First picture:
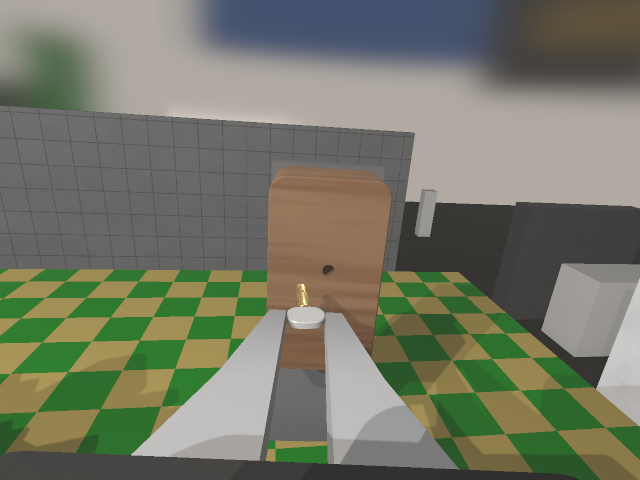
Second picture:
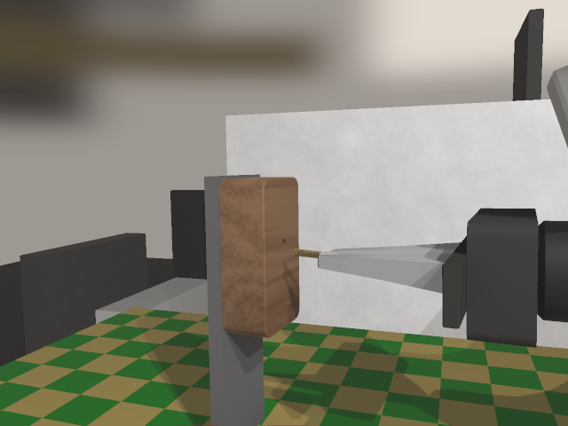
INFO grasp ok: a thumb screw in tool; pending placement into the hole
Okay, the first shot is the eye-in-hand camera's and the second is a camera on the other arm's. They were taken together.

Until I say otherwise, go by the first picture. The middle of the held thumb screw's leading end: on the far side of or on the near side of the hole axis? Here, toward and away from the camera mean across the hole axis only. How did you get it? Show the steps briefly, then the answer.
The first picture: tip at (301, 288), hole at (328, 270)
The second picture: tip at (295, 252), hole at (284, 243)
Let g be the gap along the axis, d the offset away from the first picture's camera, and s the offset to the right in the first picture
s ≈ -10.8 mm
In the first picture it looks 5.2 mm out along the axis: 0.41 g + 0.91 d + 0.08 s = 5.2
In the second picture it looks 6.3 mm out along the axis: 0.91 g + 0.11 d + 0.39 s = 6.3
Solving: g = 11.4 mm, d = 1.5 mm
Answer: far side

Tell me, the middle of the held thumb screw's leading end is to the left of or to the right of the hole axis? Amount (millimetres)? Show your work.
Tip at (301, 288), hole at (328, 270)
Gap along the axis ≈ 11.3 mm
Pushed straight in, it lands at (301, 275)
Its miss has a component of 26.8 px left
Scale that way ≈ 2.49 px/mm
Offset = 26.8 / 2.49 = 10.8 mm
Answer: 10.8 mm left

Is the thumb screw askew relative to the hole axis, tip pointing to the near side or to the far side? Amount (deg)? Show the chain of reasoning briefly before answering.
If it were straight, the thumb screw would be seen about 27° from end-on
It's seen about 31° from end-on
Its back end leans 31 - 27 = 4° to the far side, so its tip points to the near side
Answer: 4° to the near side

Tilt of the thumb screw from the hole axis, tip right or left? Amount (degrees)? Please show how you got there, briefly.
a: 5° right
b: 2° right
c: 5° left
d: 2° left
Tip at (301, 288)
20 mm back along its center line: (306, 320)
If it were straight, that would be at (300, 316)
The difference has a component of 5.3 px right
At about 3.12 px/mm, that's 5.3 / 3.12 = 1.7 mm
Its back end leans asin(1.7 / 20) = 5° that way, so its tip points left
Answer: c
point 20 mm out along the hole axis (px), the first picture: (331, 294)
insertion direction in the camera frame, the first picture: [-0.03, -0.33, 0.94]
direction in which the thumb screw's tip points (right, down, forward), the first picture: [-0.12, -0.39, 0.91]
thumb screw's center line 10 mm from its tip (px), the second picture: (313, 254)
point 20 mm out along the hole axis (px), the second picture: (317, 245)
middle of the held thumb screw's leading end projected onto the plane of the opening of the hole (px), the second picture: (276, 250)
